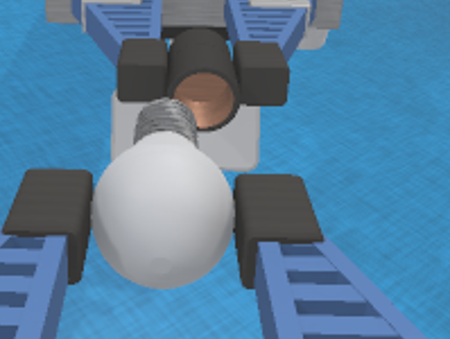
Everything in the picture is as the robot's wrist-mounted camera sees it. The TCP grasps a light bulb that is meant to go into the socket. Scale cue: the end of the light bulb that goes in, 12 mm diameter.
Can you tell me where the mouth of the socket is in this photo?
(203, 100)
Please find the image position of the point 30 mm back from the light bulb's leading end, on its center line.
(162, 231)
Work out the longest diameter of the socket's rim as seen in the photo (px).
61 px
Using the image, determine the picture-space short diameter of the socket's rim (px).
54 px
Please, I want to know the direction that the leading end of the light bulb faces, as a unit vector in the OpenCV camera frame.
[0.03, -0.45, 0.89]
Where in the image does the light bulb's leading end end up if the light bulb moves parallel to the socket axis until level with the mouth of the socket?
(166, 100)
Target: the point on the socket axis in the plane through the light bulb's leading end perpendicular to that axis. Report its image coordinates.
(205, 124)
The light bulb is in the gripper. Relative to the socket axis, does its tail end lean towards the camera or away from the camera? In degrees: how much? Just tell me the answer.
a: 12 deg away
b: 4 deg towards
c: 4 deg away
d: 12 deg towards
c
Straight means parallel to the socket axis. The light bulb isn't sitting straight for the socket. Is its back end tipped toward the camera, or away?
Away
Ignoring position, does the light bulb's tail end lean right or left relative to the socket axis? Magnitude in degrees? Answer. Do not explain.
Left, 1 deg
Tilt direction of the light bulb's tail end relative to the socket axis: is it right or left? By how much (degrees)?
Left, 1 deg
